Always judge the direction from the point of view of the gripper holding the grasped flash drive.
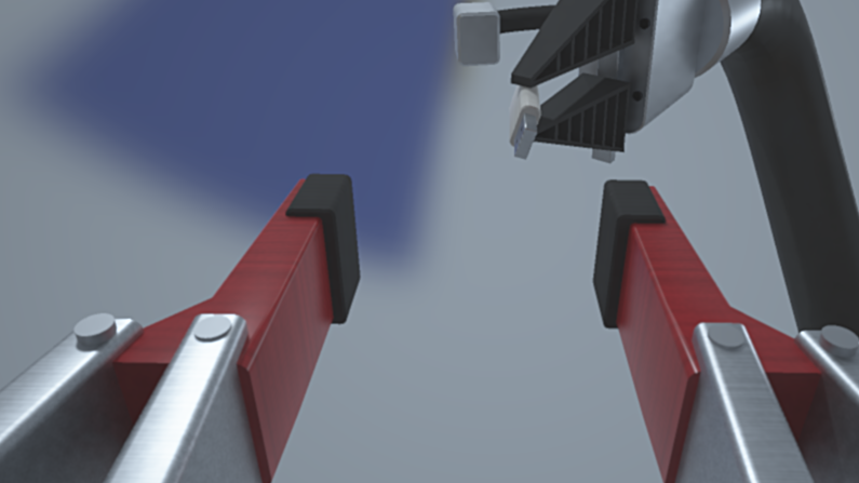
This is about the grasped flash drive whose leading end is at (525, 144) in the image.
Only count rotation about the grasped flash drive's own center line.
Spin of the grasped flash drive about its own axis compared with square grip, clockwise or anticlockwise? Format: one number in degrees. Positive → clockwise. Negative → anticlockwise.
-18
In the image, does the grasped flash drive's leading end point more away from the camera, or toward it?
toward
